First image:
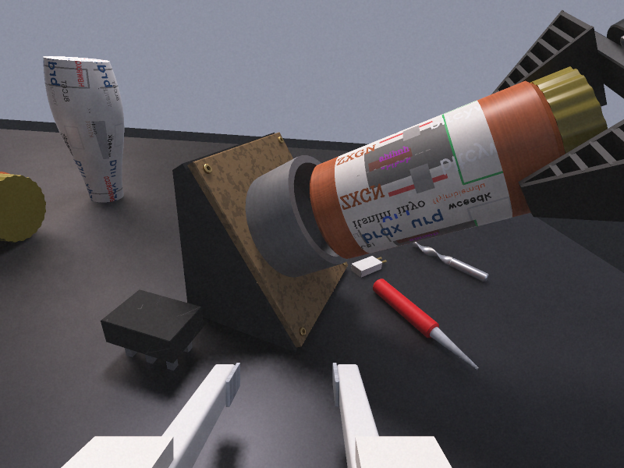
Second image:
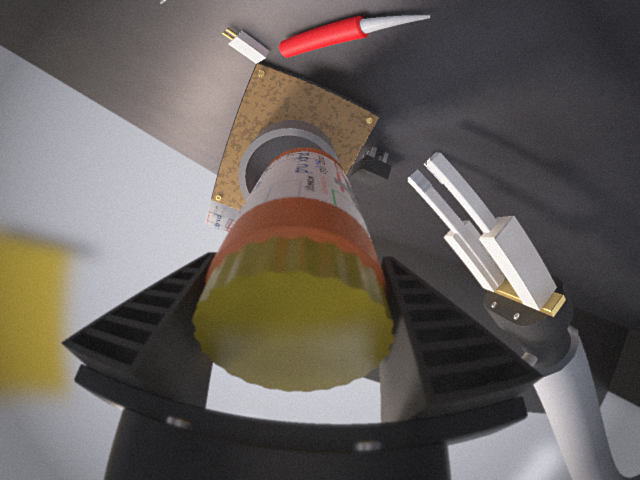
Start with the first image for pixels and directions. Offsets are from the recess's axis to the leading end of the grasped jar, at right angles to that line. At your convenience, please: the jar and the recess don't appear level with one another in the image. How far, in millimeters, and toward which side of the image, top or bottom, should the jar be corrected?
Toward the top, 3.3 mm
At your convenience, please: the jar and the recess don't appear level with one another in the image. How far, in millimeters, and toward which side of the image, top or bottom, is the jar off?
Toward the bottom, 3.3 mm
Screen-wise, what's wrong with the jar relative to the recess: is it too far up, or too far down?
It's too far down on the screen.
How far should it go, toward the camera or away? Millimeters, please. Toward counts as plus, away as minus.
-9.5 mm
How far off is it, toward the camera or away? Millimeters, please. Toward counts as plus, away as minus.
+9.5 mm
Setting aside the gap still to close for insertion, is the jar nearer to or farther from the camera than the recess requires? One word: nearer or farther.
nearer
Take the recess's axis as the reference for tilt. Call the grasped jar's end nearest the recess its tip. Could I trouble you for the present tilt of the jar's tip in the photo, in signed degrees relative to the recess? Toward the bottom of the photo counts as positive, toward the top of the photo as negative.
-3.2°
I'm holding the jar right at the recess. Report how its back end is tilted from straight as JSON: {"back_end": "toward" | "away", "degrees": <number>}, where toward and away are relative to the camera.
{"back_end": "away", "degrees": 3.8}
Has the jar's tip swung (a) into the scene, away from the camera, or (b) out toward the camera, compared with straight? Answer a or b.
b
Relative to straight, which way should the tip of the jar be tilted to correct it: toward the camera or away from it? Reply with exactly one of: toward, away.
away
